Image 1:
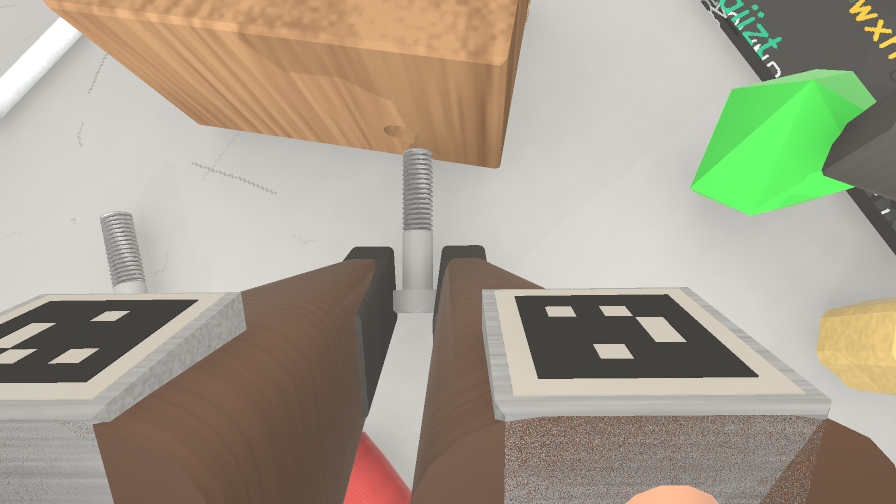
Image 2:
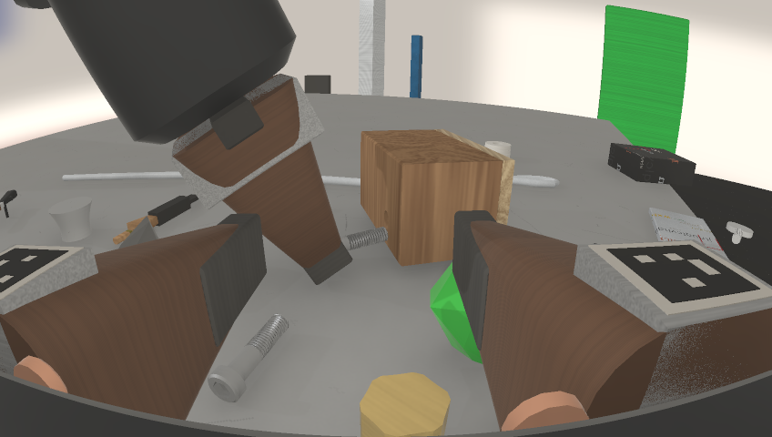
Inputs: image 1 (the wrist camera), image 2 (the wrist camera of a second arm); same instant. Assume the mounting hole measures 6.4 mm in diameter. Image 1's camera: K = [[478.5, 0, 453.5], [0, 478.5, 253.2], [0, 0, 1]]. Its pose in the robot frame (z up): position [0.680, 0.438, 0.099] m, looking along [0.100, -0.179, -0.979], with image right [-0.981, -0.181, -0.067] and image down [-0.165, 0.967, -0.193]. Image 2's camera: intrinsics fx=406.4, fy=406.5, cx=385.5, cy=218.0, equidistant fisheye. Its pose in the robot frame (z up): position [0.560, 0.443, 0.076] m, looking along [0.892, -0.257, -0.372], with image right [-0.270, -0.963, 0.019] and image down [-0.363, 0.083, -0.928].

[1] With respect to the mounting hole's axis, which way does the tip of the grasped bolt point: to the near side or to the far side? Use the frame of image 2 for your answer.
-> Far side
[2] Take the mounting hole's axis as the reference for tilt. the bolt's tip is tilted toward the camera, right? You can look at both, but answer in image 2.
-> no
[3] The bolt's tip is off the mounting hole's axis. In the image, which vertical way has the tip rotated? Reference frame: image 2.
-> Up
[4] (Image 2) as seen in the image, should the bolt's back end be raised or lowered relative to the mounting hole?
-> it should be raised.
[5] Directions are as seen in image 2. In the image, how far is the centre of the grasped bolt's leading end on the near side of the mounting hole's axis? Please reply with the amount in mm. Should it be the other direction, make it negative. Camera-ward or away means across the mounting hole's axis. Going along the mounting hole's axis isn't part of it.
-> 0.4
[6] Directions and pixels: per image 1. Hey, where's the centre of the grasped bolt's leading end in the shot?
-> [417, 152]
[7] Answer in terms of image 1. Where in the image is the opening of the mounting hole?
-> [400, 133]
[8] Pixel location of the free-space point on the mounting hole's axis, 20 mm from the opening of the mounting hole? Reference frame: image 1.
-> [378, 236]
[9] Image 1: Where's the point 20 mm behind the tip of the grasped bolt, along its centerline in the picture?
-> [417, 253]
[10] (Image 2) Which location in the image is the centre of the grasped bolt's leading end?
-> [384, 233]
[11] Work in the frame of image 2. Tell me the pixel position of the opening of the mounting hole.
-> [386, 218]
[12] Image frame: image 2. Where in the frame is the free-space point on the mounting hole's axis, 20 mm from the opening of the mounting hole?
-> [336, 222]
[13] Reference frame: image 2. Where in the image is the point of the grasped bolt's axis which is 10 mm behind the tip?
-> [361, 239]
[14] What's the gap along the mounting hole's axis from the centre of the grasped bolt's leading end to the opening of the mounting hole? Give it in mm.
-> 1.2 mm
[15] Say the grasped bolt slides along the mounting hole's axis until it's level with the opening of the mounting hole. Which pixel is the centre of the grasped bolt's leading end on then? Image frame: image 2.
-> [387, 233]
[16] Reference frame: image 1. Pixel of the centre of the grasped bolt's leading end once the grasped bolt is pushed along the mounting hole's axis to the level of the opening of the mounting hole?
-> [418, 146]
